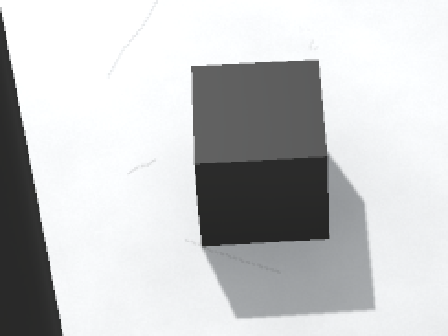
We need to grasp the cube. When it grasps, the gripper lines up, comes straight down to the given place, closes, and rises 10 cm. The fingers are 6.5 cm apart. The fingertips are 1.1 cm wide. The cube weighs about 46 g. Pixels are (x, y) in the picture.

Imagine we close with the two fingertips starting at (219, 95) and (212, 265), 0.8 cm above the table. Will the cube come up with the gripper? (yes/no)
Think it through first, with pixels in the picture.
Way in: clear.
The fingers overlap it by 2.9 cm from their tips.
Width at the pads: 3.7 cm
Once gripped, the pads press on it head-on.
Weight: about 46 g
Center of mass: (260, 152), 1.6 cm horizontally from the middle of where it's gripped
The pads can hold that.
Answer: yes
